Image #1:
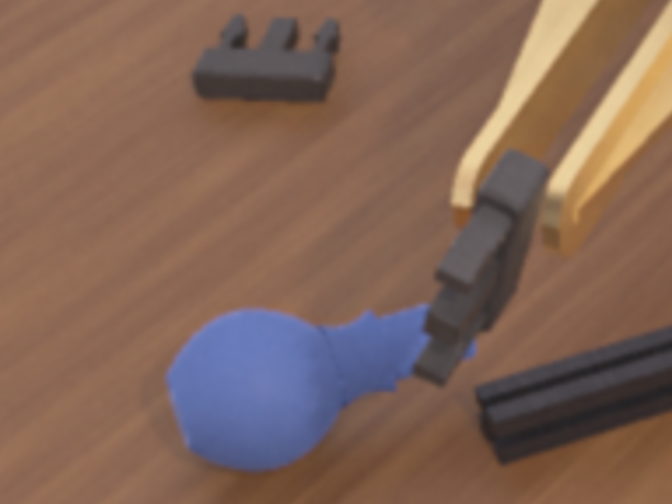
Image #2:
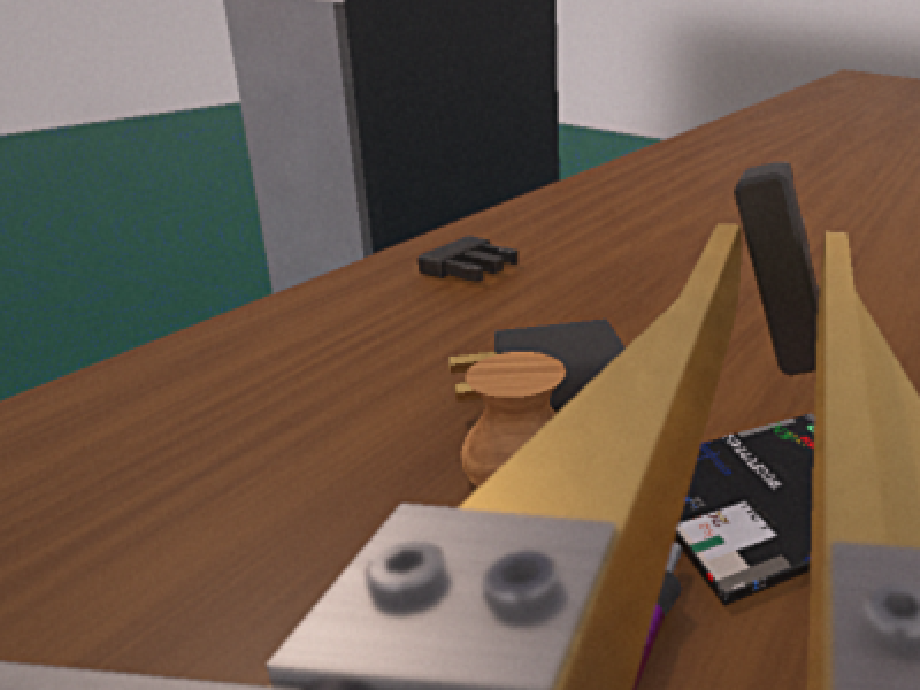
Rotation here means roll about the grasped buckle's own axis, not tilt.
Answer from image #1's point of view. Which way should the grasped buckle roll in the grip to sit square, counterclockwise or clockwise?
counterclockwise
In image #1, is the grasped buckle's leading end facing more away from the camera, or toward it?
toward
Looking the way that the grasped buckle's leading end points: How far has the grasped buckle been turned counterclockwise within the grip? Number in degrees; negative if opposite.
17
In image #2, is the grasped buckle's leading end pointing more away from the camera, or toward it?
away
